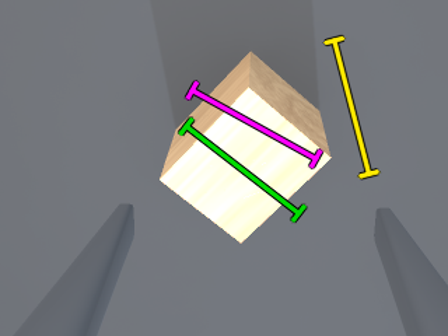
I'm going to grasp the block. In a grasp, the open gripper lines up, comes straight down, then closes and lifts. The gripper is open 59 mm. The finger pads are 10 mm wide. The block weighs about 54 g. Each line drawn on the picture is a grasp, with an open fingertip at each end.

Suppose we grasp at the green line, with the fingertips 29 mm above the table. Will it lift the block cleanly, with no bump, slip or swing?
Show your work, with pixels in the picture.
Open fingertips: (186, 126) and (298, 213)
Way in: clear.
The fingers overlap it by 16 mm from their tips.
Width at the pads: 41 mm
Once gripped, the pads press on it head-on.
Weight: about 54 g
Center of mass: (246, 142), 7 mm horizontally from the middle of where it's gripped
The pads can hold that.
Answer: Yes
